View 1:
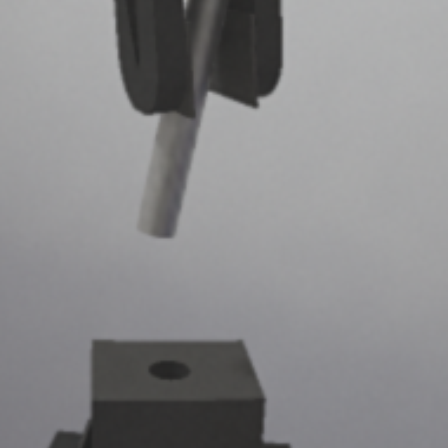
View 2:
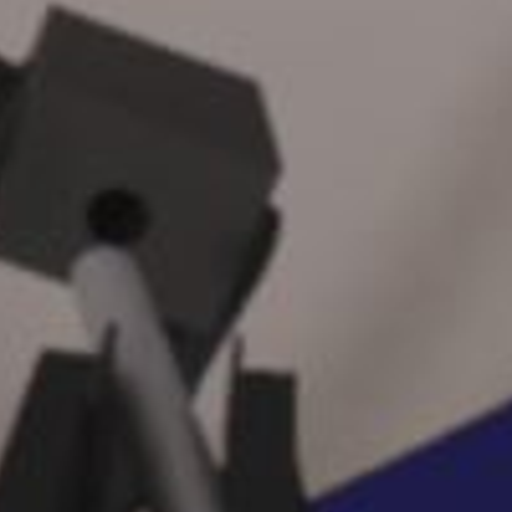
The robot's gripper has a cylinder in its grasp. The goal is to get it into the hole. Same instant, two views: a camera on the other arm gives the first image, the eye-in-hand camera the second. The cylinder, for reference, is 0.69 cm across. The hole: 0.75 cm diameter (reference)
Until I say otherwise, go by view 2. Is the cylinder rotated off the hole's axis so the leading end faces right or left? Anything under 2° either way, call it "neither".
left

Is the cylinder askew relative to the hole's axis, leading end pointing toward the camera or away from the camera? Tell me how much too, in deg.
toward, 4°

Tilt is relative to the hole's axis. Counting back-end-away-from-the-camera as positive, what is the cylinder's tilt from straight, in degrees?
4 degrees

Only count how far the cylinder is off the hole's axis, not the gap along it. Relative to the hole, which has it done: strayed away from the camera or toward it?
toward

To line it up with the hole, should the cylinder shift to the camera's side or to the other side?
the other side
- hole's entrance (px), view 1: (169, 370)
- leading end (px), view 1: (155, 230)
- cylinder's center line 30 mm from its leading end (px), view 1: (193, 60)
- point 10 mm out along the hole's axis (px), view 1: (170, 320)
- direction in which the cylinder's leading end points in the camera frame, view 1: [-0.23, 0.97, 0.04]
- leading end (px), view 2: (104, 278)
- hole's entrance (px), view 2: (118, 217)
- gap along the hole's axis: 25 mm
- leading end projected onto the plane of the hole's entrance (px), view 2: (103, 187)
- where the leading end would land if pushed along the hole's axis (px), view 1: (152, 362)
